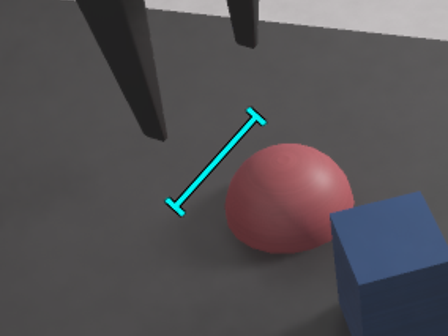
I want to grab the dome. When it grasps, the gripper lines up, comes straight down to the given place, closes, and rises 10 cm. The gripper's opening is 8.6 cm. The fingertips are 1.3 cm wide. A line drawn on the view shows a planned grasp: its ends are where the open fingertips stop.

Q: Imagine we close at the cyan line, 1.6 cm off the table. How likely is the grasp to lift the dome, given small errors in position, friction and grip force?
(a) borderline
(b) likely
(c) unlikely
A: c
